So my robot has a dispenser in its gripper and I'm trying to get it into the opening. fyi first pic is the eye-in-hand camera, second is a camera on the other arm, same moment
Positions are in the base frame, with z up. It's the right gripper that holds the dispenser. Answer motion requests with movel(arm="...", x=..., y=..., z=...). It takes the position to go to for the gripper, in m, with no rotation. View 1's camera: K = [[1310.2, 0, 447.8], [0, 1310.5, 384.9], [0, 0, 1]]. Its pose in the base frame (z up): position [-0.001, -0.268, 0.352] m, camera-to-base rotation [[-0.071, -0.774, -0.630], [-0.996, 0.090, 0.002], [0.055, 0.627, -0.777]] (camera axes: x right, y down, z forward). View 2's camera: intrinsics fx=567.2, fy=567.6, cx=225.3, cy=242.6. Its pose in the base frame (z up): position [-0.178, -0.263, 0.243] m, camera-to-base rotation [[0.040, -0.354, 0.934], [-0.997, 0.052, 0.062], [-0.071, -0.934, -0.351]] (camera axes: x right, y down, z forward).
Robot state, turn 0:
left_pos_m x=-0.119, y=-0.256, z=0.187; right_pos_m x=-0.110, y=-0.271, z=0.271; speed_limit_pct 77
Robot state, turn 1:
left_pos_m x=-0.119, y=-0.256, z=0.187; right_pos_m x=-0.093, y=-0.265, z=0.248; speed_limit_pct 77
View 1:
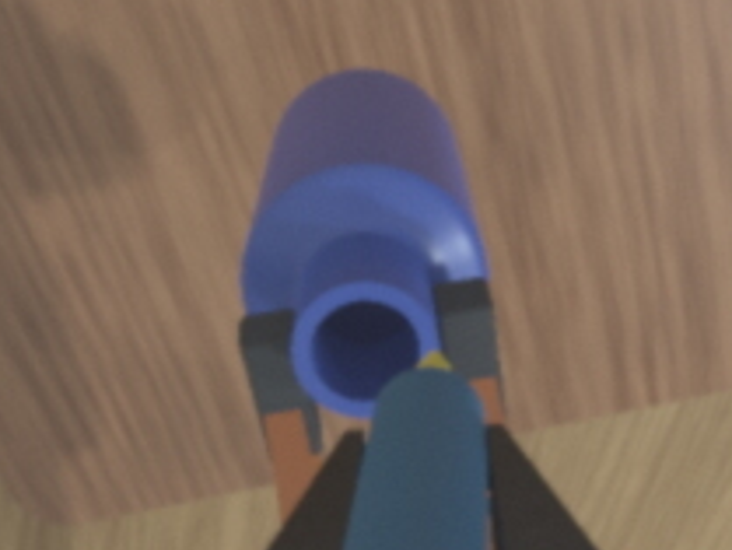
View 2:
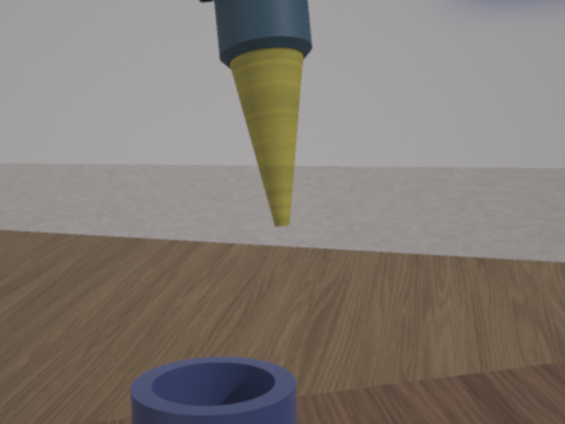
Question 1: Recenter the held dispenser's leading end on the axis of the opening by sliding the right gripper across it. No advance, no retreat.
movel(arm="right", x=-0.099, y=-0.255, z=0.250)
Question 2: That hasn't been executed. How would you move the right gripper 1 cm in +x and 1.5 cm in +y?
movel(arm="right", x=-0.083, y=-0.250, z=0.248)
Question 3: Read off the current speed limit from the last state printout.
77%
